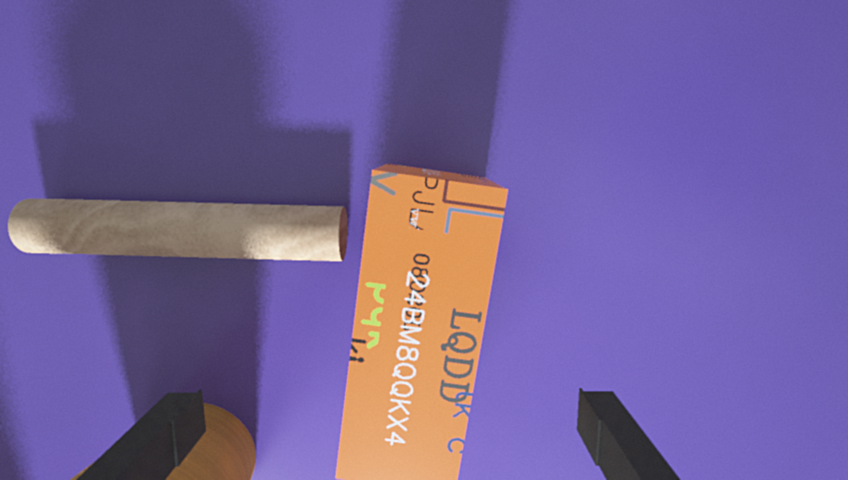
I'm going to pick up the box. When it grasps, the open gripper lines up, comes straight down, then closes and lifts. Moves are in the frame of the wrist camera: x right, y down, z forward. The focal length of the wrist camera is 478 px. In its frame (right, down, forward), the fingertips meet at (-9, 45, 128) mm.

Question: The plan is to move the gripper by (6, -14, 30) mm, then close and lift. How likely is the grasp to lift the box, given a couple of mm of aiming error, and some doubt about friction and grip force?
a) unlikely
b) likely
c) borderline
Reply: b
